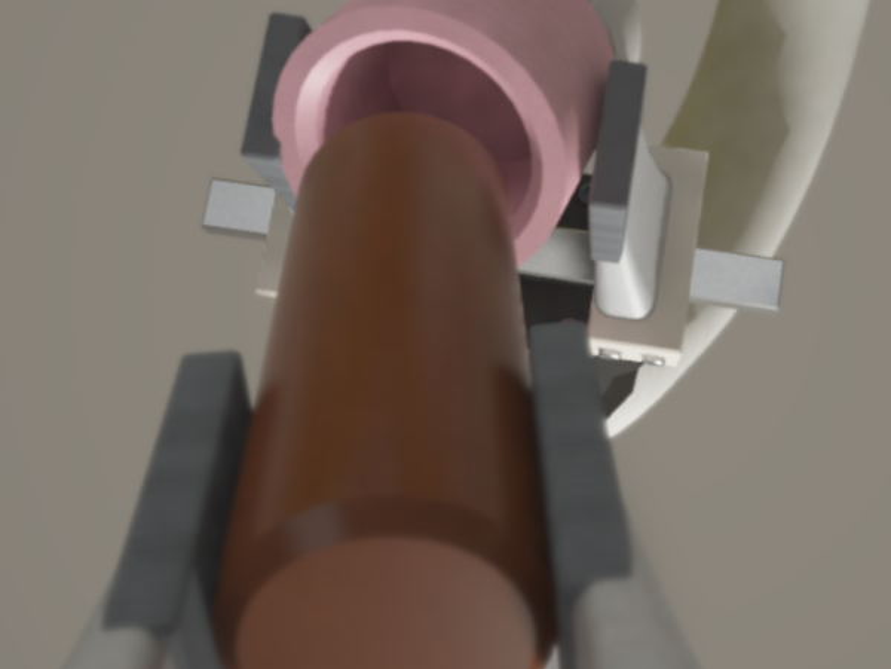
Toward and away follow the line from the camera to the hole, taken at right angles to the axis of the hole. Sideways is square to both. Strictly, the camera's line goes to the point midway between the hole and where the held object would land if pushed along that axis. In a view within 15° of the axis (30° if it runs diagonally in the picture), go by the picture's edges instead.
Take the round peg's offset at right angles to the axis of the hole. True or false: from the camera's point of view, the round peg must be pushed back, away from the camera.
True

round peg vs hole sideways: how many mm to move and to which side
2.4 mm, left

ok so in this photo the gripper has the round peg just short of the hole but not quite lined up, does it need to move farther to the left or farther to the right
farther to the left

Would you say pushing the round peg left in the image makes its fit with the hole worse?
No

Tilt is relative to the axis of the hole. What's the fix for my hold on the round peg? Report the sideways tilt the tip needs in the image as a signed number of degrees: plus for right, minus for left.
14°

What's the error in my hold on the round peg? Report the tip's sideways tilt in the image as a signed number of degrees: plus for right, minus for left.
-14°

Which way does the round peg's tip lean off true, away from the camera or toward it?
Away
